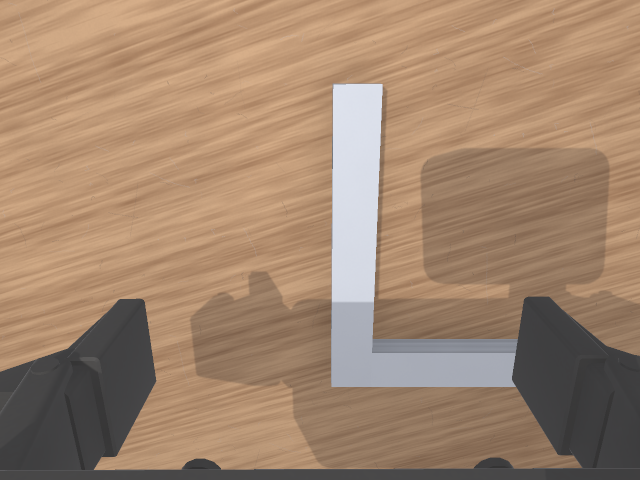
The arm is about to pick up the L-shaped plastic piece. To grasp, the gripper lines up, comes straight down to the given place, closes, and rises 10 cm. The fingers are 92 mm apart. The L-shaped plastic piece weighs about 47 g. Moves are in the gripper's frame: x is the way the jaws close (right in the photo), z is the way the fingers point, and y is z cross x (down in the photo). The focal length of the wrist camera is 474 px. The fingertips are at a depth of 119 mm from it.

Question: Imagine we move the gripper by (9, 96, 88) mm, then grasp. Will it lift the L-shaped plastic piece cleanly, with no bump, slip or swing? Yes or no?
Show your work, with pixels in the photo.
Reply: Open fingertips: (254, 413) and (440, 412)
Their height above the table: 6 mm
Way in: clear.
Between the pads: nothing. They close 9 mm to the side of it.
Answer: No

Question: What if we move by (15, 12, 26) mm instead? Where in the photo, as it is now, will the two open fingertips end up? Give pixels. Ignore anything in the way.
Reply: (231, 330) and (528, 328)

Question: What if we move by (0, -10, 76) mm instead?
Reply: (212, 215) and (445, 214)
